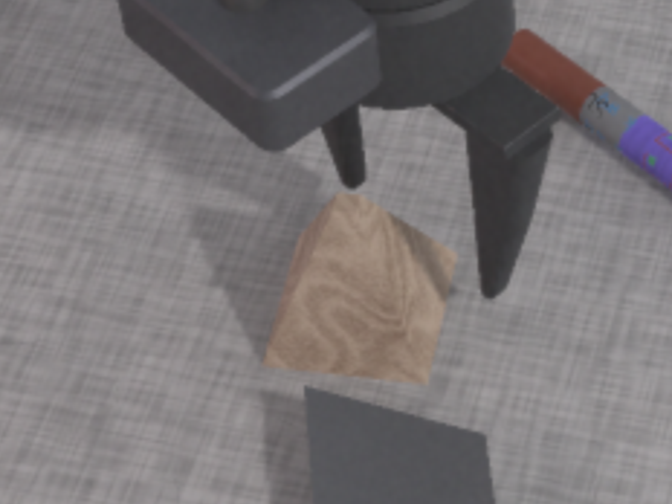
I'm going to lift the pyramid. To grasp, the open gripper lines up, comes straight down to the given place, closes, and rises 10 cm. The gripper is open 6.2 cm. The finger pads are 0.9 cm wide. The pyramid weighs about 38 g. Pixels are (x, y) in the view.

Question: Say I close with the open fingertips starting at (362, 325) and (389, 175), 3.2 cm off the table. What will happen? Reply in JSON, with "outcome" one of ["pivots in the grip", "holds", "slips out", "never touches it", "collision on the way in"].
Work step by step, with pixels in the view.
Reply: Way in: clear.
The fingers overlap it by 2.3 cm from their tips.
Width at the pads: 2.6 cm
Once gripped, the pads press on it about 25° from head-on.
Weight: about 38 g
Center of mass: (357, 279), 0.7 cm horizontally from the middle of where it's gripped
The pads can hold that.
Answer: {"outcome": "holds"}
